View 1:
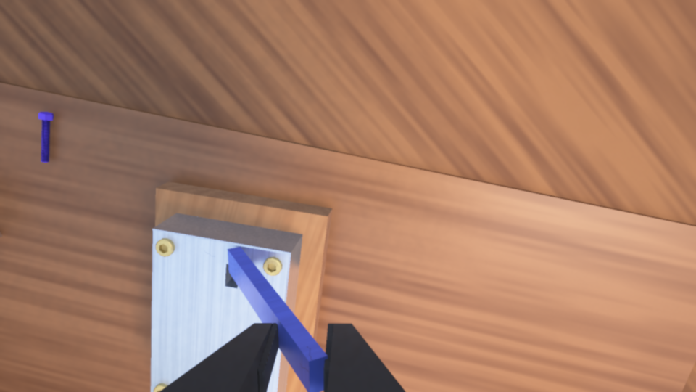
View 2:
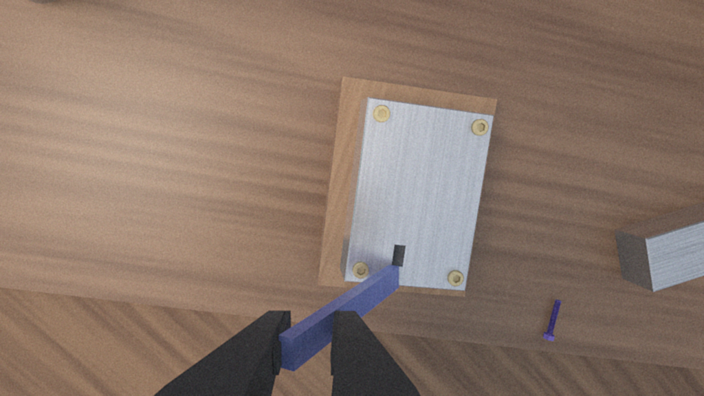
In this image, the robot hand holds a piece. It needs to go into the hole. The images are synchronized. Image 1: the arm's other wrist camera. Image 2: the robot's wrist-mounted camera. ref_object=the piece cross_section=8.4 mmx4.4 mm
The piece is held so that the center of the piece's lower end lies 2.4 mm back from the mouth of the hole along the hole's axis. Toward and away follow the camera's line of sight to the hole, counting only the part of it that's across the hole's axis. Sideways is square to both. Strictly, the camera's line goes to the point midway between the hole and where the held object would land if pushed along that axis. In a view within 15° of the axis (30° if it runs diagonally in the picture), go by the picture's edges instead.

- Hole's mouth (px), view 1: (231, 276)
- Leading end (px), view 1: (234, 259)
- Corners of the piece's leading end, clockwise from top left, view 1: (227, 249), (240, 246), (241, 269), (229, 272)
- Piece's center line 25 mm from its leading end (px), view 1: (256, 290)
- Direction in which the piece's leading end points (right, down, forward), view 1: [-0.46, -0.25, 0.85]
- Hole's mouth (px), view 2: (398, 255)
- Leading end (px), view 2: (393, 276)
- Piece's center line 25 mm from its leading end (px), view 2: (365, 296)
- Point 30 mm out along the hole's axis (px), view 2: (420, 281)
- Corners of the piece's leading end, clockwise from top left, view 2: (388, 264), (399, 266), (398, 287), (388, 285)
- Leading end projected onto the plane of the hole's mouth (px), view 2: (392, 274)
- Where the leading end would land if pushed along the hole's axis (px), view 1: (237, 256)

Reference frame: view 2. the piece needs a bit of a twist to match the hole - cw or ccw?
cw

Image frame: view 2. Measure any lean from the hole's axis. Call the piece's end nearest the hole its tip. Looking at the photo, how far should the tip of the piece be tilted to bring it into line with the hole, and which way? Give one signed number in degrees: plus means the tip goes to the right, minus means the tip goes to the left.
-35°

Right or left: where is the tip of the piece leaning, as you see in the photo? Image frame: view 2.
right

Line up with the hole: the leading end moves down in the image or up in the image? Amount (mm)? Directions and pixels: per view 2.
7.4 mm up

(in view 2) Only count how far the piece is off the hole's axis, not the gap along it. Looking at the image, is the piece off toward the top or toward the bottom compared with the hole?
It's off toward the bottom of the image.
